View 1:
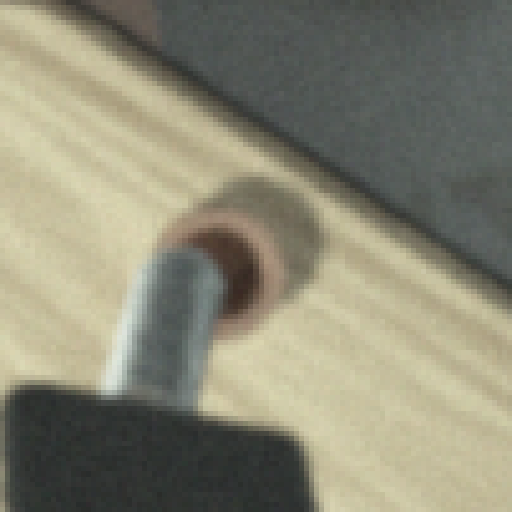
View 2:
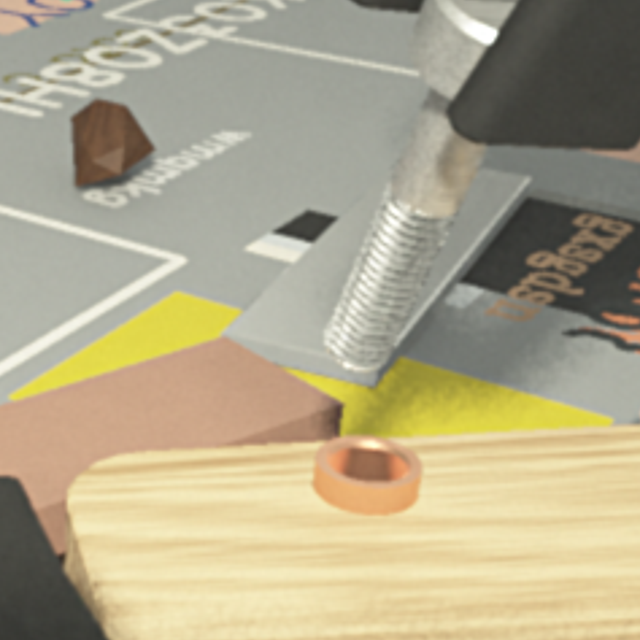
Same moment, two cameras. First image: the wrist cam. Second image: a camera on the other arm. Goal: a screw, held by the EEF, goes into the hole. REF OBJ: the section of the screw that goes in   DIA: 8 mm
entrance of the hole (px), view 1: [216, 276]
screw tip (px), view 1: [179, 285]
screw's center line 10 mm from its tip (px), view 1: [165, 340]
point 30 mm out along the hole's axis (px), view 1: [224, 320]
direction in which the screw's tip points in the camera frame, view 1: [0.21, -0.50, 0.84]
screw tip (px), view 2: [355, 347]
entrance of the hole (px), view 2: [368, 461]
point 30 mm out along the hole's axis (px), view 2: [397, 233]
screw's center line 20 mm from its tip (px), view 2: [412, 222]
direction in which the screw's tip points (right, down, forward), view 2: [-0.10, 0.65, 0.75]
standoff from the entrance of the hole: 16.2 mm
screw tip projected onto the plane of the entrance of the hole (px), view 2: [341, 467]
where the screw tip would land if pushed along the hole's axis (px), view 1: [178, 264]
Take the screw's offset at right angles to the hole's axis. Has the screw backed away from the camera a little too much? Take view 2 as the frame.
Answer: No
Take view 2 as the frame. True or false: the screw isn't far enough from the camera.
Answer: True
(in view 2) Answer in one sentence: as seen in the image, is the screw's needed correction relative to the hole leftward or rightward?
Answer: Its needed correction is rightward.
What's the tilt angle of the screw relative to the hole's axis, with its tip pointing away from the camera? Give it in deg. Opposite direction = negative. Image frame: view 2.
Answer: +18
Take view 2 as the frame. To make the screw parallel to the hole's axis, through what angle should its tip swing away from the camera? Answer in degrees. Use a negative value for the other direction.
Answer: -18
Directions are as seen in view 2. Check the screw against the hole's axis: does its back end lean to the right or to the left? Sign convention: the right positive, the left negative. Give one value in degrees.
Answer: +13
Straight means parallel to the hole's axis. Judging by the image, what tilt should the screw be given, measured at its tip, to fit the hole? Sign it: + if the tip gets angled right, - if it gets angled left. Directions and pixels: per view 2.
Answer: 13°
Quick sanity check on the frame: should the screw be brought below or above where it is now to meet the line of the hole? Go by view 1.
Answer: Below
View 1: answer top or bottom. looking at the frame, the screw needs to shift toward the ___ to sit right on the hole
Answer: bottom
